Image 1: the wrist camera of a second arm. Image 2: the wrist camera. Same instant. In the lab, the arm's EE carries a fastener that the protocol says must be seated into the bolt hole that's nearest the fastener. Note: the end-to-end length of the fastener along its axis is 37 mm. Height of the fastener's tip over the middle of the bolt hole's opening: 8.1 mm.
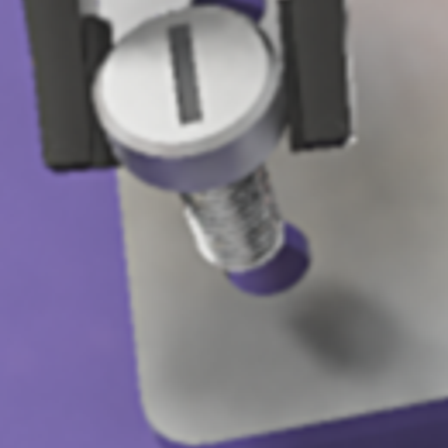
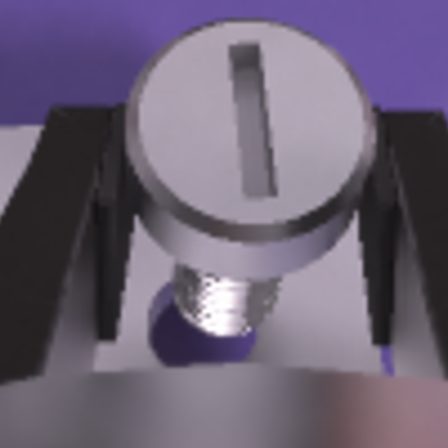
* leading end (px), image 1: (242, 235)
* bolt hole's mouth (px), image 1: (267, 257)
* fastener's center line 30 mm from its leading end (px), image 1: (197, 107)
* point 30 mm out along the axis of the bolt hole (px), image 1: (241, 132)
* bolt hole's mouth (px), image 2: (202, 323)
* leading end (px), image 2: (225, 284)
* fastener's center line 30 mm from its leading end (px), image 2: (246, 155)
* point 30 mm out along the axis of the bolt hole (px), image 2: (197, 206)
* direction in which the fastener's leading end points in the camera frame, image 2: [-0.09, 0.64, 0.77]
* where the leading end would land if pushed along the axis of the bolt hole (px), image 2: (225, 313)
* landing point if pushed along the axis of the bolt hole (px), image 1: (248, 266)
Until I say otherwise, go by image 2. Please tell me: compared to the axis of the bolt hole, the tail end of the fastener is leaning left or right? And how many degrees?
right, 4°
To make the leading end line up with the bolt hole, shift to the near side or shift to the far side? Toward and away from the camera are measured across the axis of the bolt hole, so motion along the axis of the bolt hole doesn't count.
near side
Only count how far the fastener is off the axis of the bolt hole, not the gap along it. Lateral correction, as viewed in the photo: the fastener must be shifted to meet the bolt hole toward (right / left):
Left
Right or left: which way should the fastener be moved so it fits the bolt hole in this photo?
left
